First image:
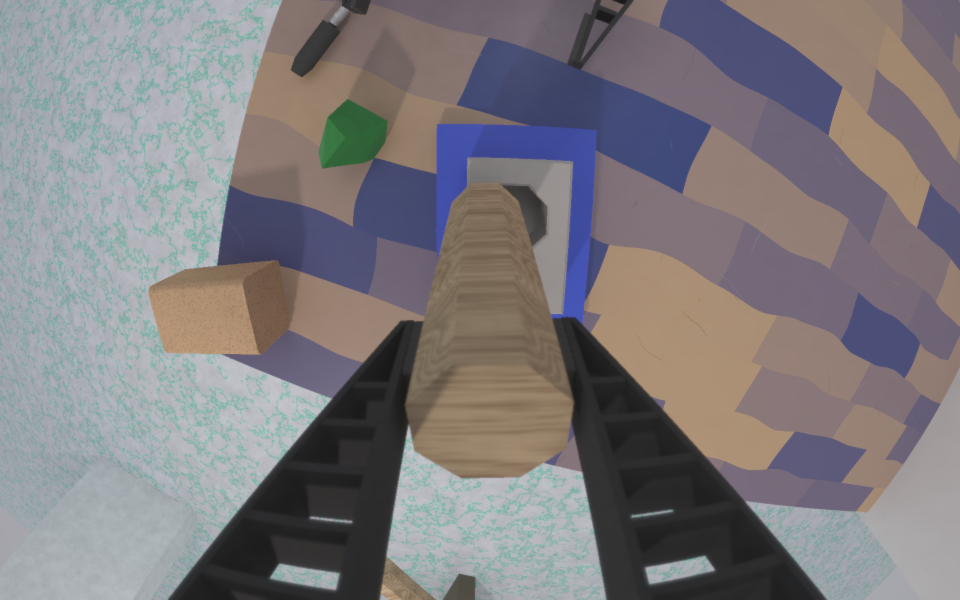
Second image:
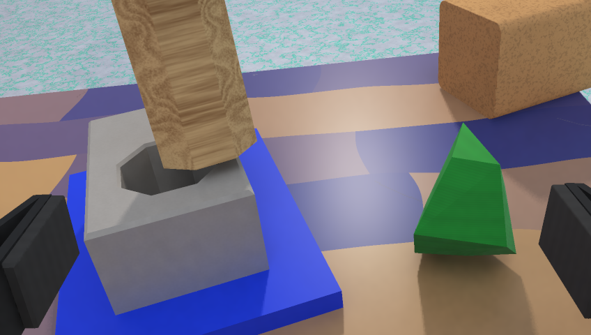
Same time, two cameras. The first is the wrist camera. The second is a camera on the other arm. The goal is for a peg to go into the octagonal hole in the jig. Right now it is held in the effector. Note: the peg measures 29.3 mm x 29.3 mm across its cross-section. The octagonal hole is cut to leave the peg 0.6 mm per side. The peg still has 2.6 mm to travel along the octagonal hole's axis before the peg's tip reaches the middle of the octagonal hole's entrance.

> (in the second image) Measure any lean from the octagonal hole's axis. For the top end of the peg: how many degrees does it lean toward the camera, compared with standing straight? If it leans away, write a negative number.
-9°

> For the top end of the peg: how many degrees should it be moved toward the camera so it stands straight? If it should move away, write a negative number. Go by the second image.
+9°

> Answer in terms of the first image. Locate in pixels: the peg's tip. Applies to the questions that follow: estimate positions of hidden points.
[485, 214]

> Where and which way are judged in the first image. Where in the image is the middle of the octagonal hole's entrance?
[513, 219]

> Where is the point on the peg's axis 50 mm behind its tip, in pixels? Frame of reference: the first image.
[486, 258]

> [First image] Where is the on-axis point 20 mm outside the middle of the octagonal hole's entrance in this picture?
[516, 226]

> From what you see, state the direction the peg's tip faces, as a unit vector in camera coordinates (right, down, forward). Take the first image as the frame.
[0.01, -0.48, 0.88]

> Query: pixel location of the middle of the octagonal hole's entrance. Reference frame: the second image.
[168, 162]

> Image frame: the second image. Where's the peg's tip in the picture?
[208, 148]

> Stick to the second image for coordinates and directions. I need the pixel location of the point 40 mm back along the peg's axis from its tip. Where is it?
[173, 19]

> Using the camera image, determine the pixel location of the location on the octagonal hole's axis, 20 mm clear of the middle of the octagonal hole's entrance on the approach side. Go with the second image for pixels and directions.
[152, 105]

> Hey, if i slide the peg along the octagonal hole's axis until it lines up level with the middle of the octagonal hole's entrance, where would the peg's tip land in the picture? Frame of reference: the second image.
[209, 155]

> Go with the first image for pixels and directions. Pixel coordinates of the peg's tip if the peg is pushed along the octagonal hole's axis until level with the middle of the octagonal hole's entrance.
[485, 214]
